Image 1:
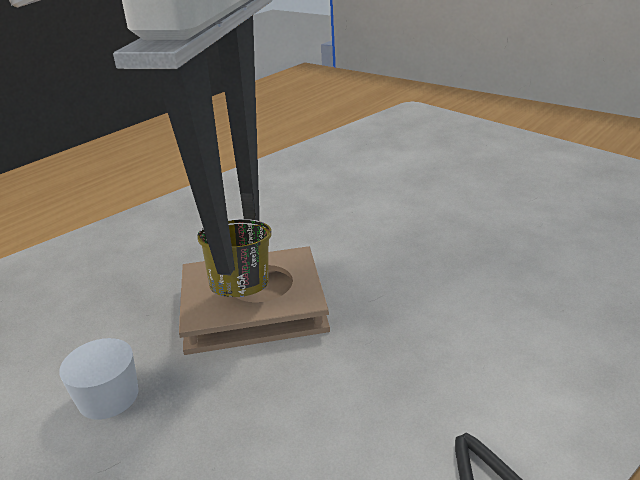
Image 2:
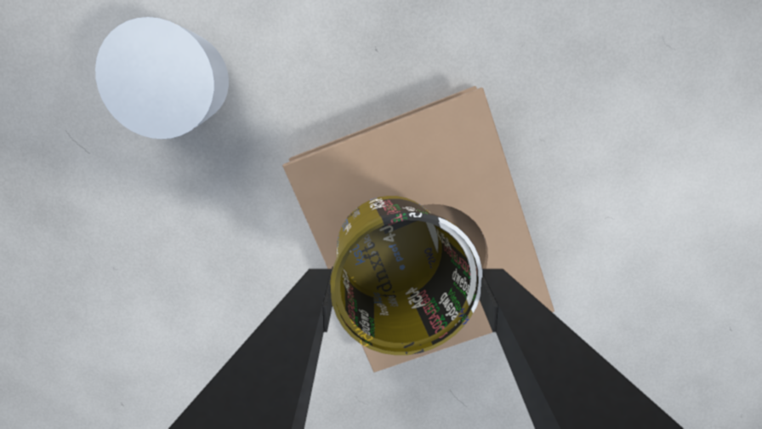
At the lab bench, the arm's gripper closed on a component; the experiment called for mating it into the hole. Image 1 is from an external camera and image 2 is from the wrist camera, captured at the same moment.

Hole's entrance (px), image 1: (261, 282)
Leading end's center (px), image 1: (239, 282)
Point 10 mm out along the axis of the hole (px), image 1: (259, 268)
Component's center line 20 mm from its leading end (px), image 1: (236, 250)
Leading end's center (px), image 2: (389, 246)
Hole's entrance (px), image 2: (432, 257)
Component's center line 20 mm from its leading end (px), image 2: (400, 271)
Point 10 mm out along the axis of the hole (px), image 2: (435, 269)
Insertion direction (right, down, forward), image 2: [0.00, -0.27, 0.96]
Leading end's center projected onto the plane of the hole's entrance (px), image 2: (388, 236)
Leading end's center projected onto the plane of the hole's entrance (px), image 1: (241, 296)
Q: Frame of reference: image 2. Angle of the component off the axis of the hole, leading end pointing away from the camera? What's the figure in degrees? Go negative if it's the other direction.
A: -1.9
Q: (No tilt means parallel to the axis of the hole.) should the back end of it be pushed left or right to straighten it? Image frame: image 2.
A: left
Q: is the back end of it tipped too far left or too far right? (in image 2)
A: right
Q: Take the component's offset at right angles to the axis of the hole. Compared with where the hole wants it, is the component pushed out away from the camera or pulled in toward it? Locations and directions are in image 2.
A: Pulled in
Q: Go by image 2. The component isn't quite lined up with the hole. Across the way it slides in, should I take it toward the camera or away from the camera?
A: away
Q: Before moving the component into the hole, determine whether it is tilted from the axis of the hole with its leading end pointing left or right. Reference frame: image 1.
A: Left
